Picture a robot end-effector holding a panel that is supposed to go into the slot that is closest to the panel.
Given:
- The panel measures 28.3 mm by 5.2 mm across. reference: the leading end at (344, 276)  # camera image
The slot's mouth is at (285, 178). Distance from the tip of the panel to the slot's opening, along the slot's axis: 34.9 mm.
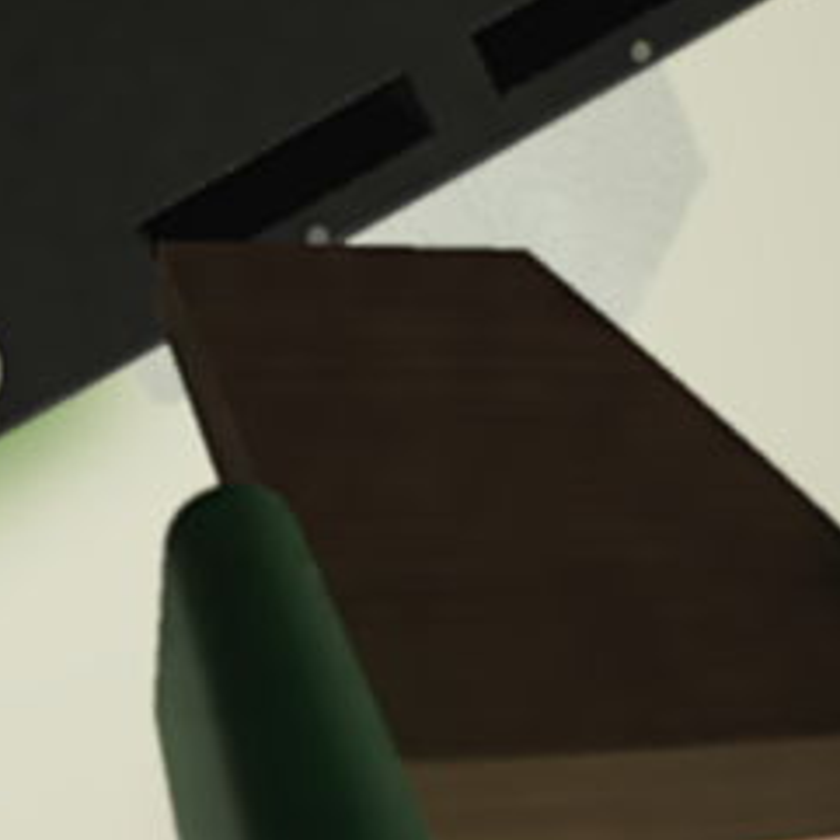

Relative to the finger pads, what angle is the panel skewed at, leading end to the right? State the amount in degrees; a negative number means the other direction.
0
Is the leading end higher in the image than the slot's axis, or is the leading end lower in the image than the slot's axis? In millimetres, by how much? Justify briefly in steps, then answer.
Leading end at (344, 276), slot at (285, 178)
Gap along the axis ≈ 34.9 mm
Pushed straight in, it lands at (262, 172)
Its miss has a component of 5.6 px toward the top of the picture
Scale that way ≈ 10.24 px/mm
Offset = 5.6 / 10.24 = 0.5 mm
=> 0.5 mm higher
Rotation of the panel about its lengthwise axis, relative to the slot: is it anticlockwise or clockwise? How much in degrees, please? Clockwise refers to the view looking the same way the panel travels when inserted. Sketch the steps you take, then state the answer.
Across its leading end, its midline runs from (155, 275) to (522, 279)
Matched to the slot, that would run from (179, 370) to (506, 184)
So it's rolled about 31° clockwise
=> 31° clockwise
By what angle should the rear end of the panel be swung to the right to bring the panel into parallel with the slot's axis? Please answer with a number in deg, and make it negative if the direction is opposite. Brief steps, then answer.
Leading end at (344, 276)
50 mm back along its center line: (577, 589)
If it were straight, that would be at (577, 589)
The difference has a component of 0.0 px to the right
At about 19.77 px/mm, that's 0.0 / 19.77 = 0.0 mm
Its rear end leans asin(0.0 / 50) = 0° that way
=> 0
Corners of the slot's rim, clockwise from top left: (133, 226), (403, 71), (435, 132), (167, 285)
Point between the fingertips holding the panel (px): (588, 603)
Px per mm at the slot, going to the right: 10.2
